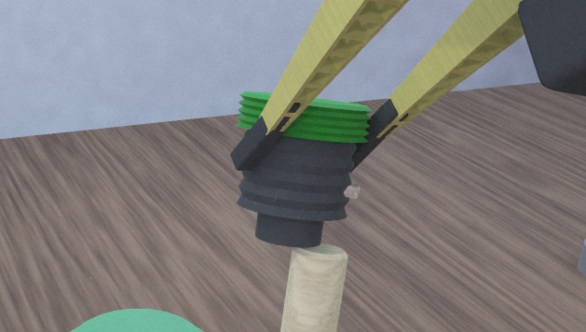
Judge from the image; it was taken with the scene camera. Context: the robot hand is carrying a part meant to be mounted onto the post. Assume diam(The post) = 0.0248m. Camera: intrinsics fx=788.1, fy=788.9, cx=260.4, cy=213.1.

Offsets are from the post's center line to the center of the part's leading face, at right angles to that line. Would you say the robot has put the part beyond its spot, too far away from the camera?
Yes
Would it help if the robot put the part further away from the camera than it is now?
No
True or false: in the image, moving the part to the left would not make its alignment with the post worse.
False
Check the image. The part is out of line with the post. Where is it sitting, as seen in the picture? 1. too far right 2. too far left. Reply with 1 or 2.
2
